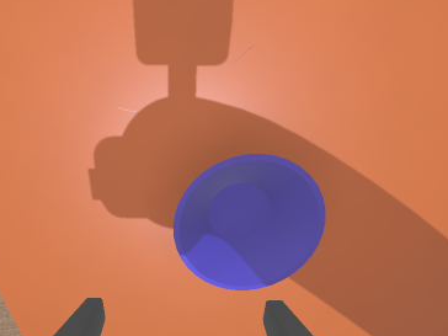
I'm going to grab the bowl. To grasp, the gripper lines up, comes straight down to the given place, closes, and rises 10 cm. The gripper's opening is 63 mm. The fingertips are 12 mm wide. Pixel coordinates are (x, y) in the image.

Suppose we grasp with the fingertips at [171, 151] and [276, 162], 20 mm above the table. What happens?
A finger hits the bowl on the way in.
